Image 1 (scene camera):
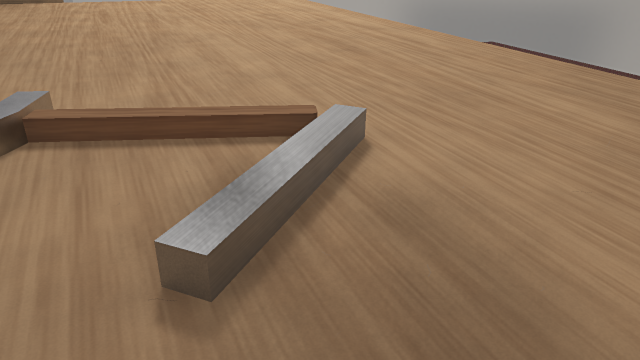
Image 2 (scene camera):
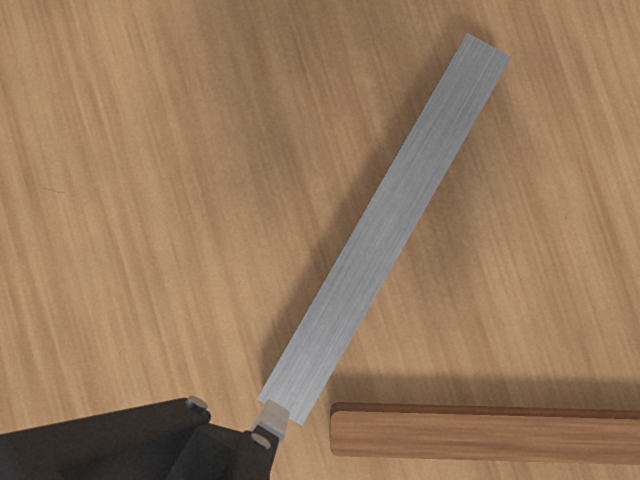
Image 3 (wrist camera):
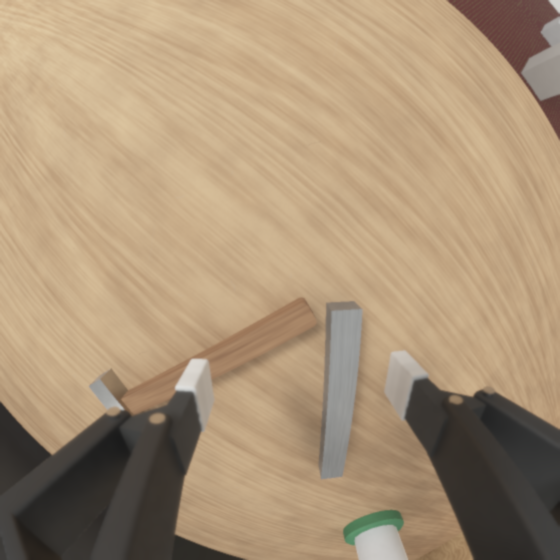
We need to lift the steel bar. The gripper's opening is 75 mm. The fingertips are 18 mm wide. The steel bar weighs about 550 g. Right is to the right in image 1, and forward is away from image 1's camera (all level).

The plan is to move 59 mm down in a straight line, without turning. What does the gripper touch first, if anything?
Nothing
